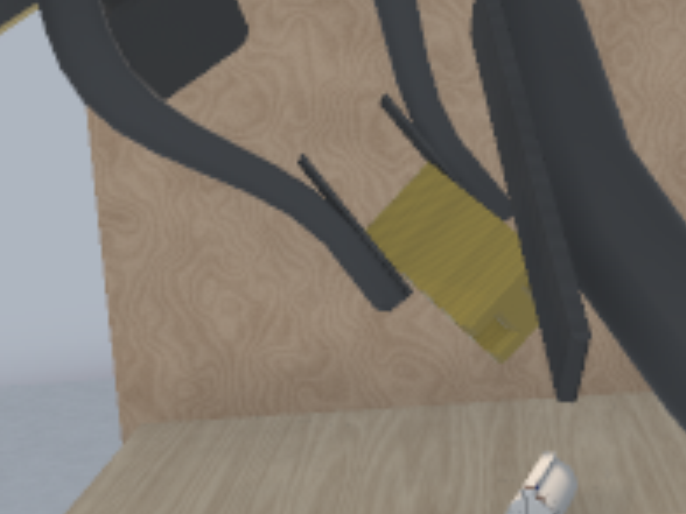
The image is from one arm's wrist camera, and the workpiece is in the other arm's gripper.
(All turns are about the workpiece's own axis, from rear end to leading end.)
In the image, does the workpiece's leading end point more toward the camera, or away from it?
Toward
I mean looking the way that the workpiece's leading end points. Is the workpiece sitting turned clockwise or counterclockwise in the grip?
Clockwise
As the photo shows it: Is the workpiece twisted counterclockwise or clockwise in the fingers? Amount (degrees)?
16° counterclockwise
